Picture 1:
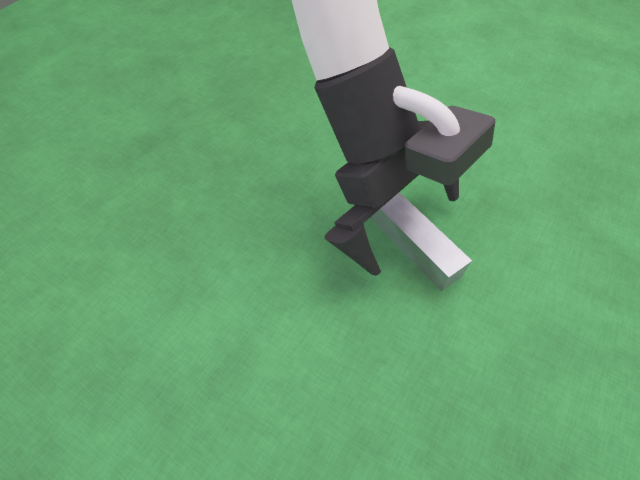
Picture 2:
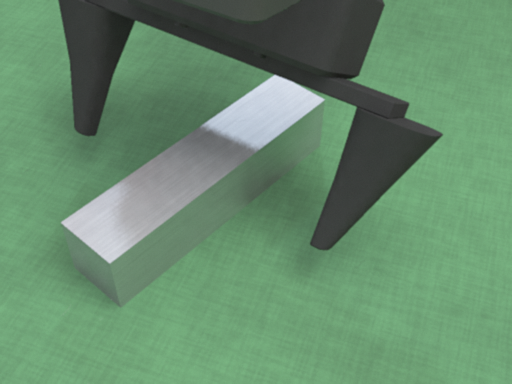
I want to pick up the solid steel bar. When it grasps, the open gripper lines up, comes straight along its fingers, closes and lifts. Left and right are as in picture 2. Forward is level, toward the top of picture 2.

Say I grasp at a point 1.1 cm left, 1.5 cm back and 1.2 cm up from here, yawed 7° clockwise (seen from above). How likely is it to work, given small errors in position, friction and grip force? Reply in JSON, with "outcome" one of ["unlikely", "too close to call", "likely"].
{"outcome": "too close to call"}
